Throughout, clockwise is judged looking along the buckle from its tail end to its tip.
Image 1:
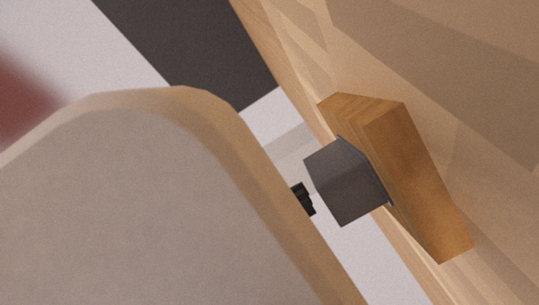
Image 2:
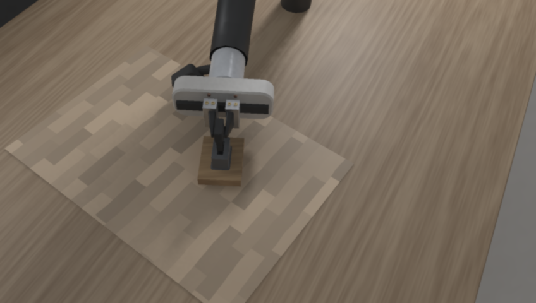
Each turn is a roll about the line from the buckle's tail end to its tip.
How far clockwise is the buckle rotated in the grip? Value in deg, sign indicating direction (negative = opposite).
0
